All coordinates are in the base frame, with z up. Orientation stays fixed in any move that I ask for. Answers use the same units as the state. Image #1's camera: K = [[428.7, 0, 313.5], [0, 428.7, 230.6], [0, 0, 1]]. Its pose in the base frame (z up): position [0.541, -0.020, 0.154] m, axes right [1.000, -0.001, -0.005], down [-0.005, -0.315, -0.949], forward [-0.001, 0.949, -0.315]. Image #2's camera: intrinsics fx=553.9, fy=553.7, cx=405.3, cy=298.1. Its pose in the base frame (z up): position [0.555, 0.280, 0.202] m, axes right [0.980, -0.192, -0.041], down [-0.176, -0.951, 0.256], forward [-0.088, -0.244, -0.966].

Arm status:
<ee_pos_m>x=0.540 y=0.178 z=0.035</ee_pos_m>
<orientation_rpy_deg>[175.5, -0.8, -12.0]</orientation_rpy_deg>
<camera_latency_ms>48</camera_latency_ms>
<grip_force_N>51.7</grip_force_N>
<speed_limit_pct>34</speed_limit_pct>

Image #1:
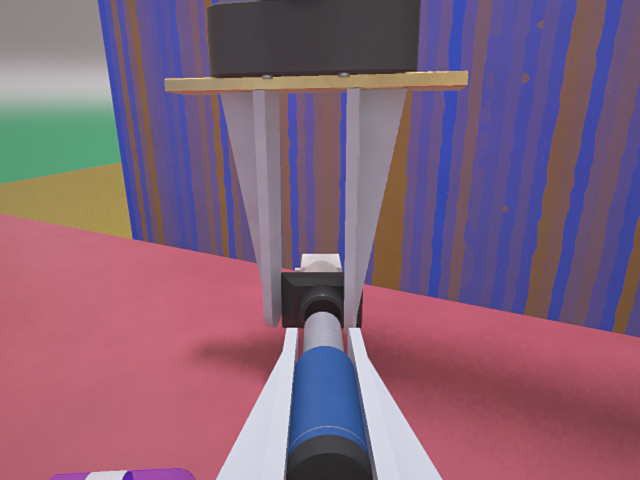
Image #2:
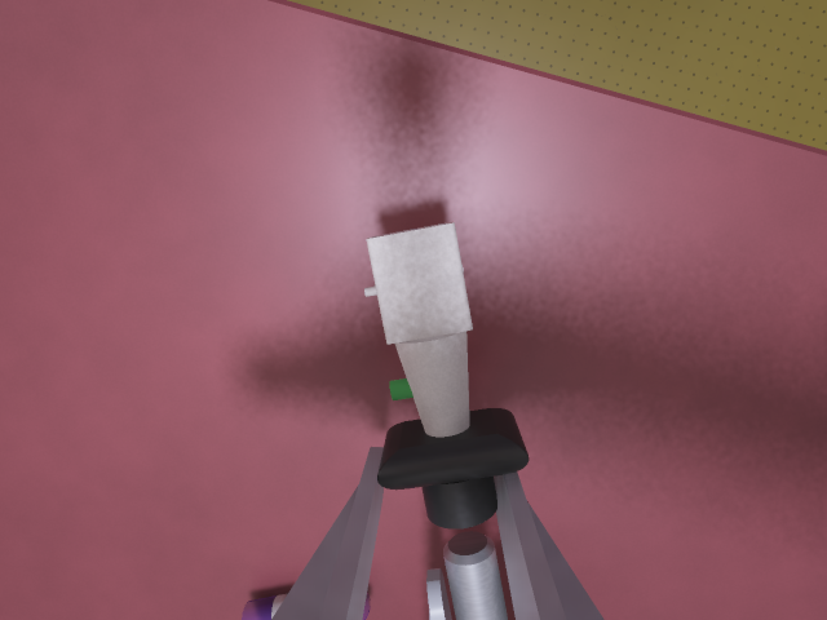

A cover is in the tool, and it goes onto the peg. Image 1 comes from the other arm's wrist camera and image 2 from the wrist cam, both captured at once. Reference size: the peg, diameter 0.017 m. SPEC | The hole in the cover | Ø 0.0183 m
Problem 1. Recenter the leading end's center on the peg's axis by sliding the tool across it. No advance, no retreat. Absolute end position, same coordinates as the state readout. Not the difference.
x=0.540 y=0.178 z=0.035
